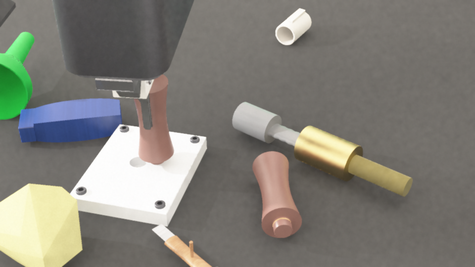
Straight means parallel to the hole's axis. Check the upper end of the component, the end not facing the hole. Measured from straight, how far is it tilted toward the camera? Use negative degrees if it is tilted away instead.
3°

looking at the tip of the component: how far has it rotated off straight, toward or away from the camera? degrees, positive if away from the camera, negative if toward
+3°

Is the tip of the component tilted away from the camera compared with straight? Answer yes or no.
yes

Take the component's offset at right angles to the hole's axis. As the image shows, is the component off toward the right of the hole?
Yes

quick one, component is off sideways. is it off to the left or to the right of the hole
to the right

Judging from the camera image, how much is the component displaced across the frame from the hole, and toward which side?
11 mm toward the right
